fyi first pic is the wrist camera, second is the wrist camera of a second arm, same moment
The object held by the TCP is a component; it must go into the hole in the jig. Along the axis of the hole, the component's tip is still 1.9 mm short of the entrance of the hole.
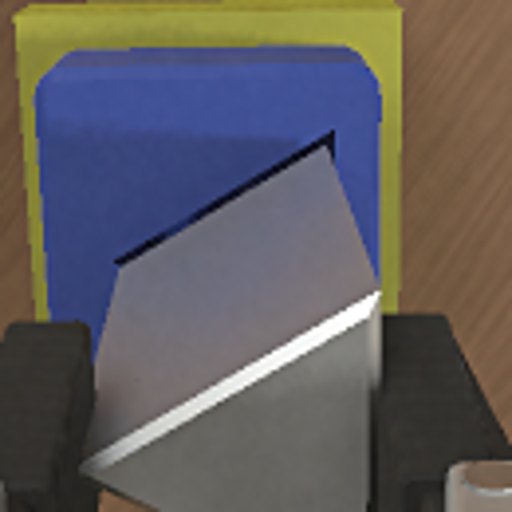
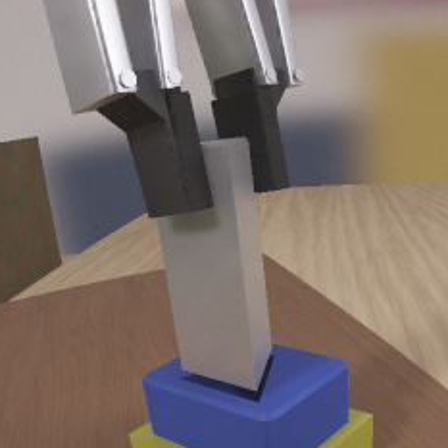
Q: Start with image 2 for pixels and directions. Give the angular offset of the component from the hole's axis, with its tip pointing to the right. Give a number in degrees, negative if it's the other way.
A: 0
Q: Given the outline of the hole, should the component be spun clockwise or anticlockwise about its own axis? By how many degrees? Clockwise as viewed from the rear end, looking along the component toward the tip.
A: 0 degrees
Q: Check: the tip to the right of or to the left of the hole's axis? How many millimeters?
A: 0.2 mm right
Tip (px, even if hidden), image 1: (257, 262)
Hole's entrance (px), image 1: (260, 259)
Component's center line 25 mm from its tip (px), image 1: (262, 314)
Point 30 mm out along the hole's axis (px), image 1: (264, 321)
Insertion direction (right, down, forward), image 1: [-0.03, -0.33, 0.94]
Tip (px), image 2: (237, 371)
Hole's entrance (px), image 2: (237, 377)
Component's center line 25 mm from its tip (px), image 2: (227, 299)
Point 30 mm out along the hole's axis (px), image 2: (226, 290)
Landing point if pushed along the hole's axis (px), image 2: (237, 376)
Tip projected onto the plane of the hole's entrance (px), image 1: (257, 259)
